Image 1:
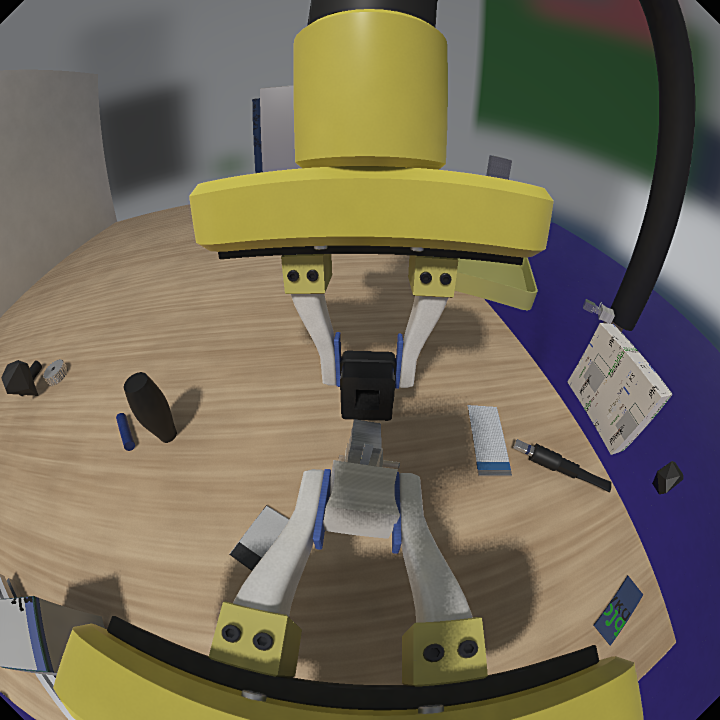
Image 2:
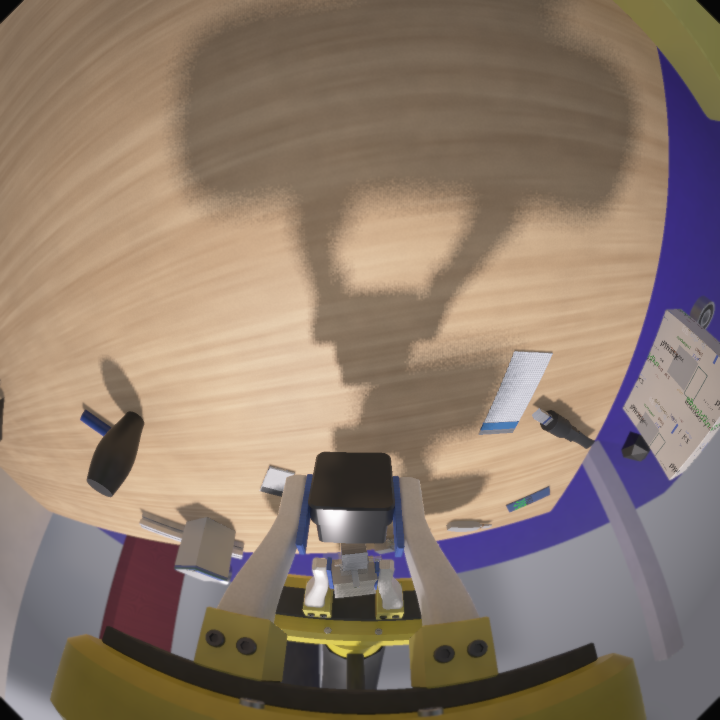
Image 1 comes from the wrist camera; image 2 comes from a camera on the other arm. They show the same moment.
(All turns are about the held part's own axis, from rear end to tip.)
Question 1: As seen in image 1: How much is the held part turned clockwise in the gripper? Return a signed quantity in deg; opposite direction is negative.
9
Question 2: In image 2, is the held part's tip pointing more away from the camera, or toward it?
Toward
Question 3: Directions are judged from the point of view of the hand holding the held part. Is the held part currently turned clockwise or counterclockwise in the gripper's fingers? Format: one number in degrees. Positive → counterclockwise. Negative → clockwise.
-9
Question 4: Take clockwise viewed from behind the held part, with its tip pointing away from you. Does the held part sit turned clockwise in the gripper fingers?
Yes
